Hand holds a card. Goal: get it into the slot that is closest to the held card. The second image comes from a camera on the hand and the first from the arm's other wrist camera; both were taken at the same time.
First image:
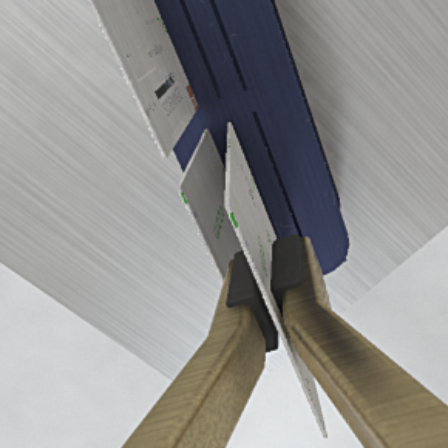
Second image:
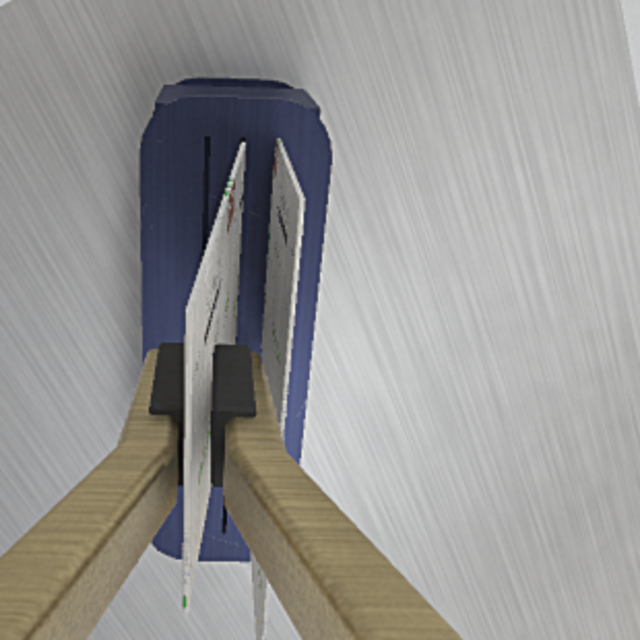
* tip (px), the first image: [260, 200]
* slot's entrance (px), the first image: [260, 197]
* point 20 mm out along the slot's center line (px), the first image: [258, 221]
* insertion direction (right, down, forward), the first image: [0.00, -0.47, 0.88]
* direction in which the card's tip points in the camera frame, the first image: [-0.09, -0.40, 0.91]
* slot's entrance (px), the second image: [237, 252]
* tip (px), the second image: [238, 256]
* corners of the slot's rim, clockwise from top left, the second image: [240, 141], [246, 141], [235, 348], [230, 348]
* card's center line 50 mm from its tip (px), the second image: [215, 358]
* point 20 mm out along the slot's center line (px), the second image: [240, 281]
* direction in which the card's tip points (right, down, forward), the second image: [0.11, -0.51, 0.85]
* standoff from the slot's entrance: 3 mm
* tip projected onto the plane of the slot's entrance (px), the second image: [237, 252]
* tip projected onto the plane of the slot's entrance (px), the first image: [260, 197]
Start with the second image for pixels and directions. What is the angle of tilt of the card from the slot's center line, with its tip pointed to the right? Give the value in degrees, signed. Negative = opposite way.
6.6
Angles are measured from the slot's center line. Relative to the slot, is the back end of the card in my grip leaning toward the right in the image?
No
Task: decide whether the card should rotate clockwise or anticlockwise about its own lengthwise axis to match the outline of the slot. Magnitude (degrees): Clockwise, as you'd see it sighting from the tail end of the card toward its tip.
0.0 deg
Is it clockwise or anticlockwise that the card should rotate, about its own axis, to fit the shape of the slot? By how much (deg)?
0.0 deg
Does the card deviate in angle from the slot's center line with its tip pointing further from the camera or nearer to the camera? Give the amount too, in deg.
nearer, 2.0 deg
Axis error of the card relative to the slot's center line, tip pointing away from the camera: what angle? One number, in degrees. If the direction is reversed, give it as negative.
-2.0
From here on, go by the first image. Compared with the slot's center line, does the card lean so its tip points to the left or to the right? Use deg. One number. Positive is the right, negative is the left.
-4.4
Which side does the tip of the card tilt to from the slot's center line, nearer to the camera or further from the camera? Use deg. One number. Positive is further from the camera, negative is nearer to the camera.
5.3
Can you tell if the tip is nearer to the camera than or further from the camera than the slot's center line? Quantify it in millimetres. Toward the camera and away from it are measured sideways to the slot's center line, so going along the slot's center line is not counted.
0 mm
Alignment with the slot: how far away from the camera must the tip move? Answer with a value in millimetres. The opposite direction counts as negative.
0
